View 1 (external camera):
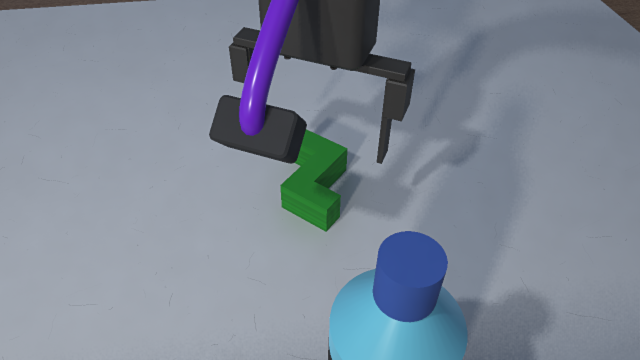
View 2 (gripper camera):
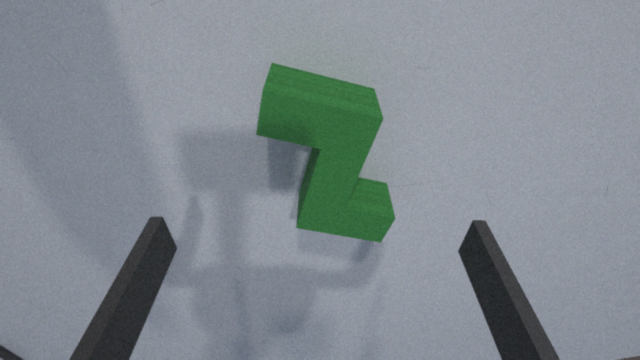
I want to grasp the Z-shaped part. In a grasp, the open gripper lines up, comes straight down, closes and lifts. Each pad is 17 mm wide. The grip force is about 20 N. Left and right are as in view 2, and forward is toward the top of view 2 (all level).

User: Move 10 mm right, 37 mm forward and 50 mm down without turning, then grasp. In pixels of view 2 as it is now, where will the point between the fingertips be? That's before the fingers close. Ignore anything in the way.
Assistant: (344, 73)

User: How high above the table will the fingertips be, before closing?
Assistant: 17 mm

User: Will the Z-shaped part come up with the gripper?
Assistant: No.

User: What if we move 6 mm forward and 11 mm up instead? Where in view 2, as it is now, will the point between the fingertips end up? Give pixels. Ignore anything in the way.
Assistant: (317, 247)

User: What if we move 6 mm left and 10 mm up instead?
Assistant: (297, 257)

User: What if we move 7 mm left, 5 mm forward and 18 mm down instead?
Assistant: (300, 188)

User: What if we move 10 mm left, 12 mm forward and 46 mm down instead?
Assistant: (296, 133)
